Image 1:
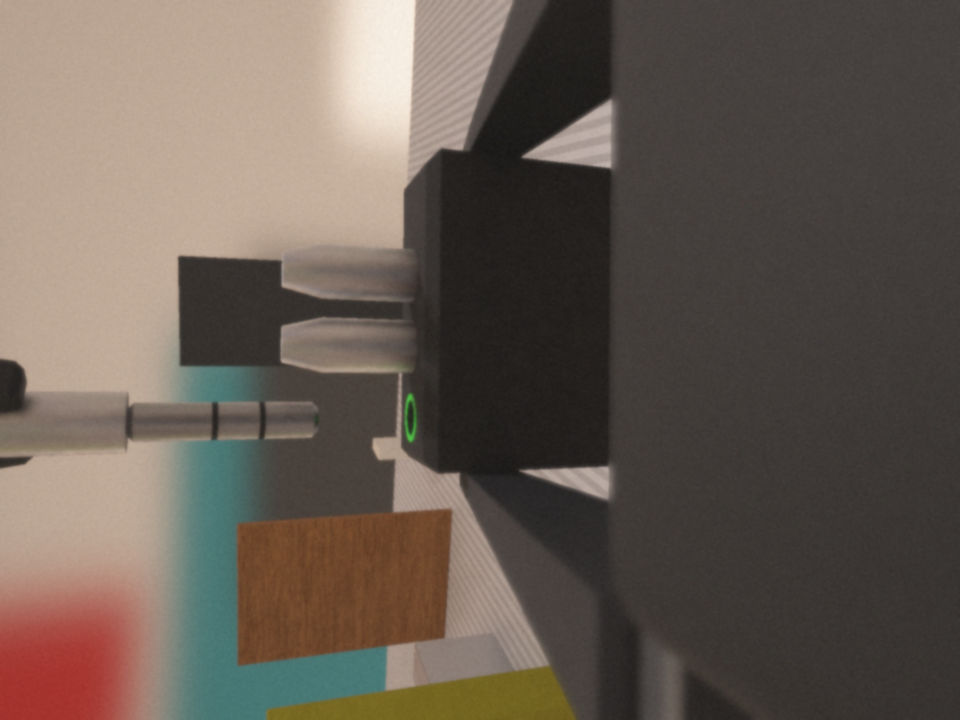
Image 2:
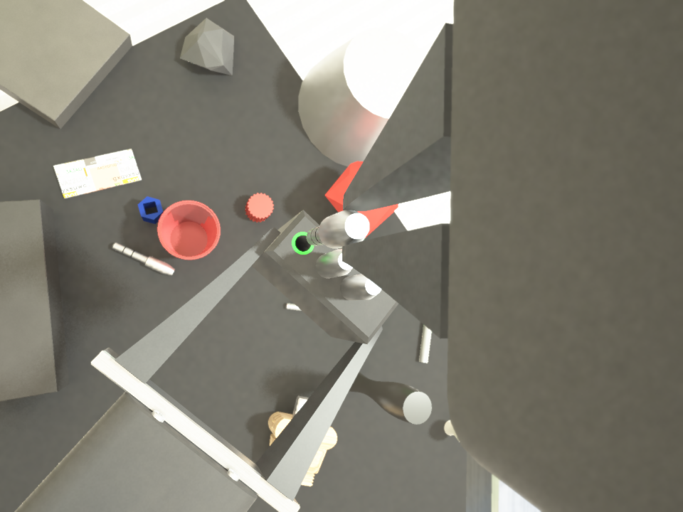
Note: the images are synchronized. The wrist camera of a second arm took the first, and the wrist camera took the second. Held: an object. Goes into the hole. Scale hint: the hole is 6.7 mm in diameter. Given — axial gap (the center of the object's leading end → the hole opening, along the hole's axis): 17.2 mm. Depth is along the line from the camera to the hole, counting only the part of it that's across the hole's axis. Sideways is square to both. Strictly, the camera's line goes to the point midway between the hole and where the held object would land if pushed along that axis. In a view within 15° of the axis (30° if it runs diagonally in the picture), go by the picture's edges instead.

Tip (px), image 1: [316, 419]
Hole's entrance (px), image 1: [410, 417]
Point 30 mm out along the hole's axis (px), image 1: [240, 420]
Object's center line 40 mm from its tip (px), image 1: [53, 423]
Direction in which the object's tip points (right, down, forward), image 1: [0.91, 0.02, 0.42]
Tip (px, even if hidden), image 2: [314, 237]
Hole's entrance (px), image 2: [303, 243]
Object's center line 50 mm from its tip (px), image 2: [353, 227]
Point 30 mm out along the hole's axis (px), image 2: [324, 232]
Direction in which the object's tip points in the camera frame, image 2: [-0.26, 0.01, 0.97]
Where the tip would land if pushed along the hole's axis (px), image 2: [302, 243]
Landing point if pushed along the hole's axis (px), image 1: [410, 418]

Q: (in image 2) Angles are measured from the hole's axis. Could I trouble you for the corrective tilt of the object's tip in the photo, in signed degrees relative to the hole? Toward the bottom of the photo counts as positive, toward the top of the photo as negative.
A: +2.6°

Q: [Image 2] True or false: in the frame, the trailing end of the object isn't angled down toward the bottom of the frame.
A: False

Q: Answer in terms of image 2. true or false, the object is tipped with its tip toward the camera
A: false
